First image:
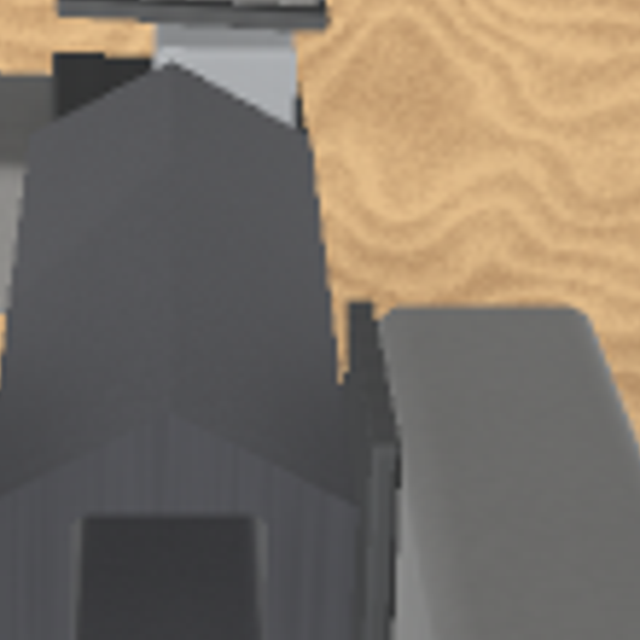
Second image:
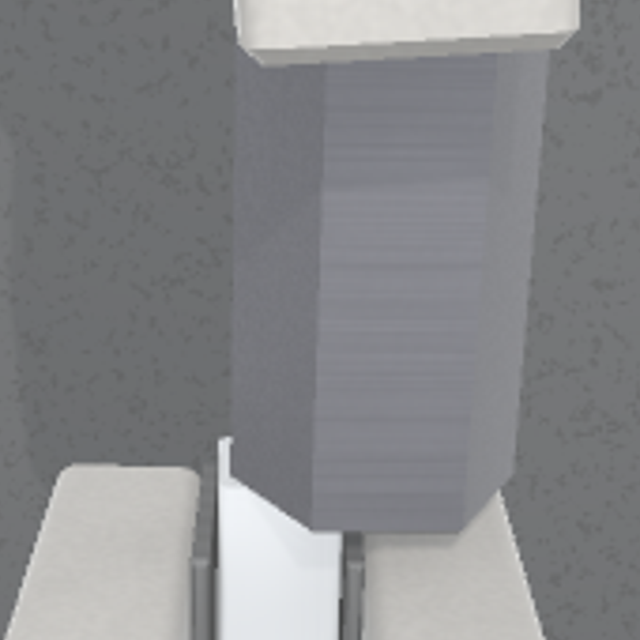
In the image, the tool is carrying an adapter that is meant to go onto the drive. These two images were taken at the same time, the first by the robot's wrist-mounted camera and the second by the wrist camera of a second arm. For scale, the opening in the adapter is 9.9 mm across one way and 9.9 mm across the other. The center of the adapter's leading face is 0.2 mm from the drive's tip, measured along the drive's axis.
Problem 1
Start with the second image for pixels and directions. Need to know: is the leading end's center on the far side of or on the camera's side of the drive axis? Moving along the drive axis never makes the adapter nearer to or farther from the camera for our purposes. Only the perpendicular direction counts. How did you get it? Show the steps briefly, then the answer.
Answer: The second image: leading end at [372, 478], drive at [280, 461]
The first image: leading end at [170, 207], drive at [224, 114]
Let g be the gap along the axis, d the offset away from the second image's camera, and s the offset to the right in the second image
s ≈ 7.2 mm
In the second image it looks -1.1 mm out along the axis: 0.91 g + 0.41 d - 0.01 s = -1.1
In the first image it looks -4.0 mm across the axis (right is positive): 0.99 d - 0.16 s = -4.0
Solving: g = 0.2 mm, d = -2.9 mm
=> camera's side
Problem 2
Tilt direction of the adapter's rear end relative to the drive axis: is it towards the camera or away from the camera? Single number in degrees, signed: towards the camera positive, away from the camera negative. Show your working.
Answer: If it were straight, the adapter would be seen about 65° from end-on
It's seen about 65° from end-on
Its rear end leans 65 - 65 = 0°
=> 0
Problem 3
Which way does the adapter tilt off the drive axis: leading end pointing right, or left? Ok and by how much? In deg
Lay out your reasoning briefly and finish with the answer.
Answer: Leading end at [372, 478]
30 mm back along its center line: [391, 87]
If it were straight, that would be at [391, 87]
The difference has a component of 0.0 px left
At about 14.34 px/mm, that's 0.0 / 14.34 = 0.0 mm
Its rear end leans asin(0.0 / 30) = 0° that way
=> 0°
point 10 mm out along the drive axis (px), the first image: [227, 175]
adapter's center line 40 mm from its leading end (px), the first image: [169, 522]
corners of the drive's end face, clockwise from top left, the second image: [218, 437], [335, 437], [346, 487], [221, 487]
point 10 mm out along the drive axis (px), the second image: [283, 341]
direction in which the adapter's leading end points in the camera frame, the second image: [-0.03, 0.92, 0.38]
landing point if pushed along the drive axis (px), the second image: [372, 480]
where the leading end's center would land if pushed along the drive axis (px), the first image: [170, 206]
